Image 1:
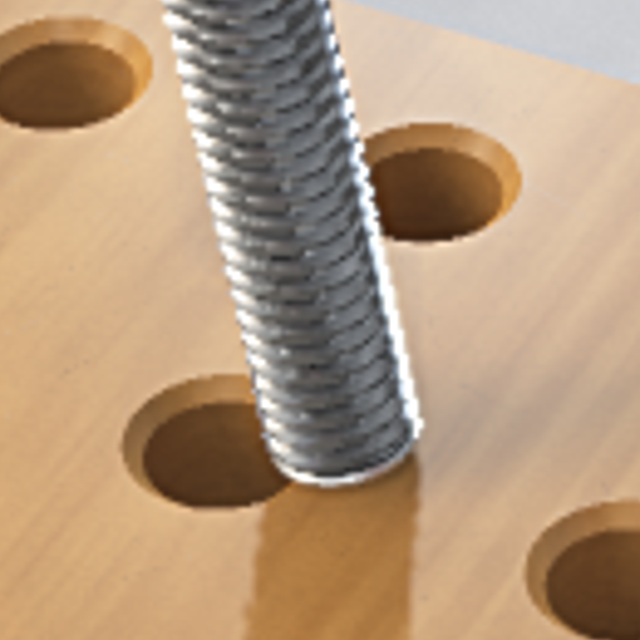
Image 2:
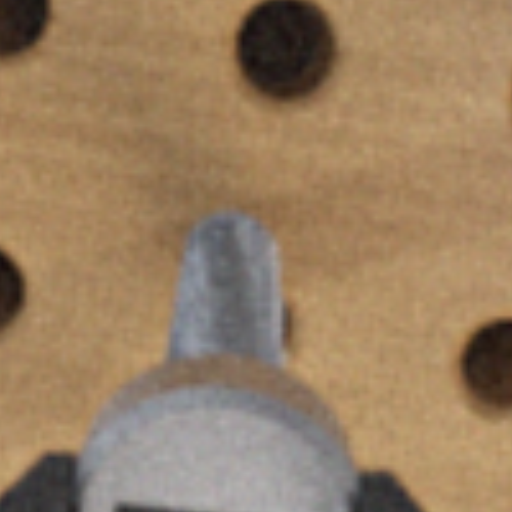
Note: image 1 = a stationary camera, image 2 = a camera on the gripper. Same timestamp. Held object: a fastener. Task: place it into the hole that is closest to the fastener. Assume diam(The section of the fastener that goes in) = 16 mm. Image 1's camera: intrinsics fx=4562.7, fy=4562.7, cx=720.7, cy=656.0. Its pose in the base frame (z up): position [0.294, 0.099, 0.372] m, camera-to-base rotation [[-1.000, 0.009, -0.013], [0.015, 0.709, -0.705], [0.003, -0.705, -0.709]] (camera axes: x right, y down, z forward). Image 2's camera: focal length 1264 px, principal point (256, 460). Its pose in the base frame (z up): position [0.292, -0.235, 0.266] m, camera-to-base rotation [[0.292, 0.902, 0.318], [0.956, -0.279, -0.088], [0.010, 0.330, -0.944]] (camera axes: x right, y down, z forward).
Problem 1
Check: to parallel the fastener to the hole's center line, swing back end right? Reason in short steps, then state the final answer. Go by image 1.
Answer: Tip at (344, 441)
50 mm back along its center line: (255, 41)
If it were straight, that would be at (315, 52)
The difference has a component of 58.8 px left
At about 10.56 px/mm, that's 58.8 / 10.56 = 5.6 mm
Its back end leans asin(5.6 / 50) = 6° that way, so its tip points right
So: Yes

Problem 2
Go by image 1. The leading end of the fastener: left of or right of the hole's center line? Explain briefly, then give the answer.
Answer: Tip at (344, 441), hole at (222, 441)
Gap along the axis ≈ 1.1 mm
Pushed straight in, it lands at (345, 449)
Its miss has a component of 122.0 px right
Scale that way ≈ 9.76 px/mm
Offset = 122.0 / 9.76 = 12.5 mm
So: Right

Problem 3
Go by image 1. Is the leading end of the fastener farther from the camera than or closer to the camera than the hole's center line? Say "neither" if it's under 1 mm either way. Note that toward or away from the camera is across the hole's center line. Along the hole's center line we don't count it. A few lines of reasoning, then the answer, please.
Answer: Image 1: tip at (344, 441), hole at (222, 441)
Image 2: tip at (230, 256), hole at (245, 328)
Let g be the gap along the axis, d the offset away from image 1's camera, and s the offset to the right in image 1
s ≈ 12.5 mm
In image 1 it looks -1.3 mm out along the axis: 0.74 g + 0.67 d - 0.01 s = -1.3
In image 2 it looks -2.3 mm across the axis (right is positive): -0.92 d - 0.39 s = -2.3
Solving: g = 0.9 mm, d = -2.8 mm
So: Closer

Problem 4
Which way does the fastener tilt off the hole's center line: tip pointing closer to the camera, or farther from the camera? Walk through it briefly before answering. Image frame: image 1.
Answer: Tip at (344, 441)
50 mm back along its center line: (255, 41)
If it were straight, that would be at (315, 52)
The difference has a component of 18.8 px farther from the camera
At about 6.45 px/mm, that's 18.8 / 6.45 = 2.9 mm
Its back end leans asin(2.9 / 50) = 3° that way, so its tip points closer to the camera
So: Closer

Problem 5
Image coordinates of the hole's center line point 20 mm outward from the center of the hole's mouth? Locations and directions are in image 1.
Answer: (207, 293)

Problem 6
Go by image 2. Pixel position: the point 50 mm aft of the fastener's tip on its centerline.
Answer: (224, 370)

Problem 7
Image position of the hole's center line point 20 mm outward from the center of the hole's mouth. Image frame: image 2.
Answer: (245, 358)

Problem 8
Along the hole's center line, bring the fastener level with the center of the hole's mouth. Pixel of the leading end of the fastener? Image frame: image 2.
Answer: (230, 255)

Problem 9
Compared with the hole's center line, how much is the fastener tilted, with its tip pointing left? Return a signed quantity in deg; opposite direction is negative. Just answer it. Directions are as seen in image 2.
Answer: -1
